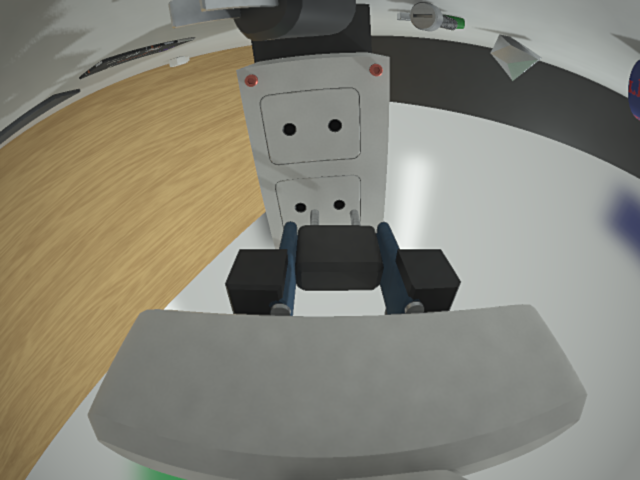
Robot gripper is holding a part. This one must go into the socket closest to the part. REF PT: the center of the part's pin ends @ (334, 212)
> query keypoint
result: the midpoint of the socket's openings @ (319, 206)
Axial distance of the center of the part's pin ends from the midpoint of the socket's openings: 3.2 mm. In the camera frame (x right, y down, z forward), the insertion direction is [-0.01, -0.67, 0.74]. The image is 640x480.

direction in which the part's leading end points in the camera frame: [0.00, -0.67, 0.74]
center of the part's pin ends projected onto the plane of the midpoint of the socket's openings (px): (334, 208)
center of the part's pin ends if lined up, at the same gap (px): (319, 209)
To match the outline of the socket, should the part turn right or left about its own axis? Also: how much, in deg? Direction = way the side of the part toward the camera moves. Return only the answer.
4.8° left
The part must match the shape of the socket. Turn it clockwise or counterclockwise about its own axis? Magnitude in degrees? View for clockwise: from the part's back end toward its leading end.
4.8° counterclockwise
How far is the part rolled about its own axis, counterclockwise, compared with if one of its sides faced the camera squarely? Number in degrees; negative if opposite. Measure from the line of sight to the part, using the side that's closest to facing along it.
-5.7
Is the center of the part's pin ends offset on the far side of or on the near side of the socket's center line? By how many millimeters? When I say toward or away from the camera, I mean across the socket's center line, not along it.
2.0 mm to the far side
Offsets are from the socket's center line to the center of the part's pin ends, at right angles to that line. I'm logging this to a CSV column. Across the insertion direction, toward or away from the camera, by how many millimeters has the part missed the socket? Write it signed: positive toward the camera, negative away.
-2.0
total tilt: 0.8°
